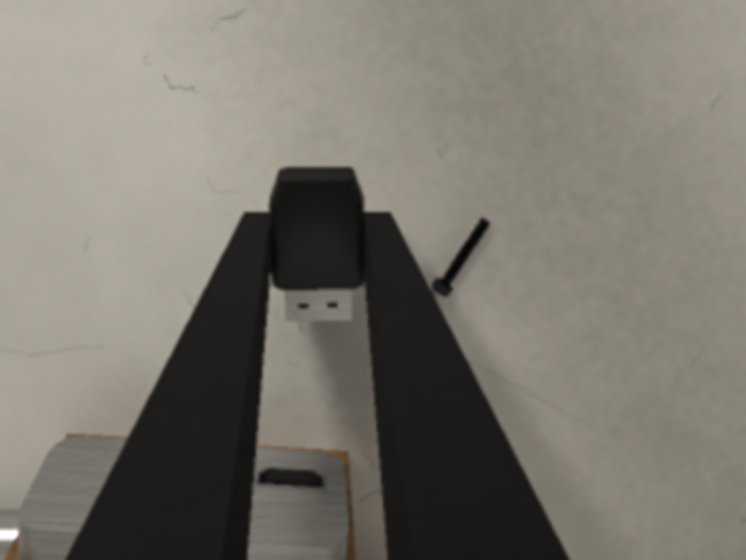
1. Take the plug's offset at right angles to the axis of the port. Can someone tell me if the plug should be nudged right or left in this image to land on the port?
It should be nudged left.

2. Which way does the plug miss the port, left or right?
right

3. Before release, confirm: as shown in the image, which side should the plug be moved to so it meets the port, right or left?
Left

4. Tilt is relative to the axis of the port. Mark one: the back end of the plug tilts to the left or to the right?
left

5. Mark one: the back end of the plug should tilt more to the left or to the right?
right

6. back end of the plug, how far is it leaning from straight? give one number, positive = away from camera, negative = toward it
-11°

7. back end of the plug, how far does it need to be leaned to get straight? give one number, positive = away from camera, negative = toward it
+11°
